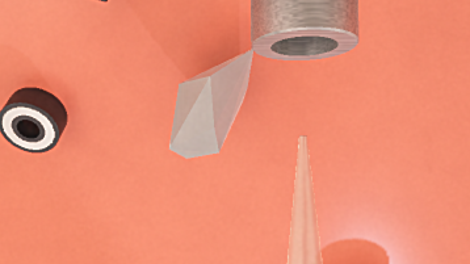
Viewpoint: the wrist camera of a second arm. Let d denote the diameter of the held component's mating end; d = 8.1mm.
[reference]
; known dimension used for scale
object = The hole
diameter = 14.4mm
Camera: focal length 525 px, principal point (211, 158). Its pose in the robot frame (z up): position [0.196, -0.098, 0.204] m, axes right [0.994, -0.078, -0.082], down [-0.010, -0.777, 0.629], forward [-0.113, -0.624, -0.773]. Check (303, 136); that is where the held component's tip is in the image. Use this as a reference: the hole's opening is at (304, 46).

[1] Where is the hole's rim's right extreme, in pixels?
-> (338, 44)

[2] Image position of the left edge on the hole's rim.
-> (270, 48)

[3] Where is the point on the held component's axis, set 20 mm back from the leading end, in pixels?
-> (304, 235)

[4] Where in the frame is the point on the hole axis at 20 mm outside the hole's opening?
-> (305, 138)

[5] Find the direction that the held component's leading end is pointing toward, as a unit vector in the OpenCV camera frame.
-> [0.00, -1.00, 0.08]

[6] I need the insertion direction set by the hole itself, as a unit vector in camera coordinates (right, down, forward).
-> [0.00, -1.00, 0.09]

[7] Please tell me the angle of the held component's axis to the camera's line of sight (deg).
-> 83°

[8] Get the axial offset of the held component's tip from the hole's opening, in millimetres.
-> 20.1 mm

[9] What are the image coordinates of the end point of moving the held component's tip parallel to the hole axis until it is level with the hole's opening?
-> (301, 40)

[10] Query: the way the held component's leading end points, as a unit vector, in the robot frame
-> [0.00, 0.72, -0.69]

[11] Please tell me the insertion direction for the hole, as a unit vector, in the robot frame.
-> [0.00, 0.72, -0.69]

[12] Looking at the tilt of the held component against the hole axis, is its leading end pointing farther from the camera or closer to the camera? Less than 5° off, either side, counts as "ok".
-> ok

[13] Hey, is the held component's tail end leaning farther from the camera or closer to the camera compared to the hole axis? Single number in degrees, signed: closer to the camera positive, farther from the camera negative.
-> 0

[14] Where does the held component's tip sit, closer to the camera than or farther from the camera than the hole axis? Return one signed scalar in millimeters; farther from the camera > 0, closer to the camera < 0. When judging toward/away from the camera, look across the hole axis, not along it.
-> -4.8

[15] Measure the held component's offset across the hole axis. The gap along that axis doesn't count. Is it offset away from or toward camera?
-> Toward
